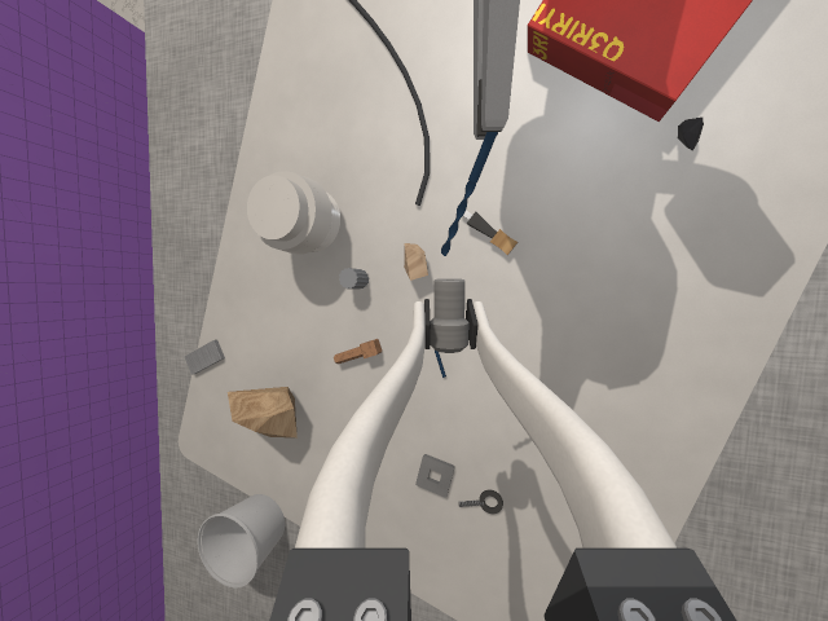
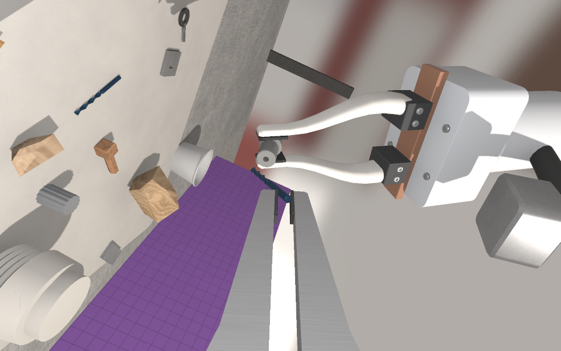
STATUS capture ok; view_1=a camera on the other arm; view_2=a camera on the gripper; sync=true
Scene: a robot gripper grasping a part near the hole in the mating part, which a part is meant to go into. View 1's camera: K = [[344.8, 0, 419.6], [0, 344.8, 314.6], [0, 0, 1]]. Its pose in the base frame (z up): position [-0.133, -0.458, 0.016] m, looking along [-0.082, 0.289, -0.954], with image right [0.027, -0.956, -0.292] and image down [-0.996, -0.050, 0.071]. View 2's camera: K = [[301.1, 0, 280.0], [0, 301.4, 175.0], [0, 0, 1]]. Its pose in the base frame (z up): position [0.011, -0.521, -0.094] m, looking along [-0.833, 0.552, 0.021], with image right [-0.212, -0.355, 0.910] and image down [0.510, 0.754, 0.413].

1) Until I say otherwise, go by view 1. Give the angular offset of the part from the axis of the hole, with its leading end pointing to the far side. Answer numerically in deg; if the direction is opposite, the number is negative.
28
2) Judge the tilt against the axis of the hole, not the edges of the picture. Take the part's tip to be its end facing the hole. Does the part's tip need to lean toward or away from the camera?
It needs to lean toward the camera.
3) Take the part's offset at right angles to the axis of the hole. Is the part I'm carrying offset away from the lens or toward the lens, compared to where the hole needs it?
It's offset away from the lens.
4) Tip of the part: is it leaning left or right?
Left.
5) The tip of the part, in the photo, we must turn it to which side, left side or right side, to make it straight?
right
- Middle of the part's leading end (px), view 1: [443, 254]
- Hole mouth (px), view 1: [449, 279]
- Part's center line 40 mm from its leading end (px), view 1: [490, 136]
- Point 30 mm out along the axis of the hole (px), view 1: [450, 188]
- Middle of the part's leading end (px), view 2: [252, 169]
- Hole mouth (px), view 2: [265, 159]
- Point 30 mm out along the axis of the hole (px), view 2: [255, 191]
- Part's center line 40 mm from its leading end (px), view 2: [280, 192]
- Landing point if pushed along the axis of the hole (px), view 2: [256, 160]
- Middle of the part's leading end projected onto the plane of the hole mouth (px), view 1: [443, 278]
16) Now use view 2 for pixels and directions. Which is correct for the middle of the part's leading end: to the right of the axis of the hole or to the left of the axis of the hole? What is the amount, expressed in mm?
Left, 4.8 mm
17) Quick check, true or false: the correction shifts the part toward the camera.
True
